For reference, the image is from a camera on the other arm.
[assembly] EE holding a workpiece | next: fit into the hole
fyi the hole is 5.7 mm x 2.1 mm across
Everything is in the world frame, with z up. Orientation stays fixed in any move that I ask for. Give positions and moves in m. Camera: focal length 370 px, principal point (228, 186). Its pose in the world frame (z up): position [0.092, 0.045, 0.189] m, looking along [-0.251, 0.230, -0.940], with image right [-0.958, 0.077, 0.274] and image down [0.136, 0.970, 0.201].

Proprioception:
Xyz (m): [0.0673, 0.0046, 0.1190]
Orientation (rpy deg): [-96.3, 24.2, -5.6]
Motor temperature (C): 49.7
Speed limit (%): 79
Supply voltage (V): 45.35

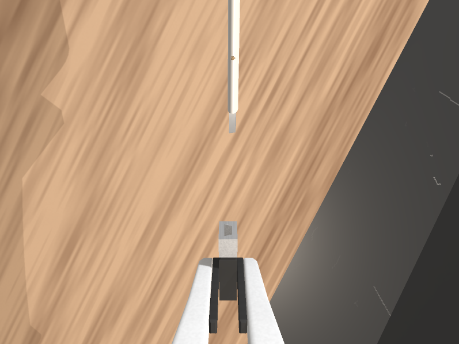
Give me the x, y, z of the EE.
[0.0673, 0.0046, 0.1190]
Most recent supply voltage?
45.35 V
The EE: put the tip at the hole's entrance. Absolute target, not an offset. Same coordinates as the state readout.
[0.0685, 0.0332, 0.1110]
